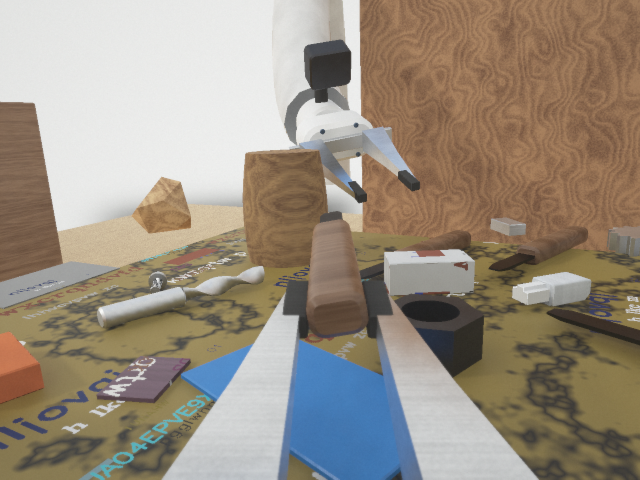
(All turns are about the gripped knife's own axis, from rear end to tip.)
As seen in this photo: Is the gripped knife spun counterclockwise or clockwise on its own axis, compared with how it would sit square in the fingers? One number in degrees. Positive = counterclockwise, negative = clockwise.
10.2
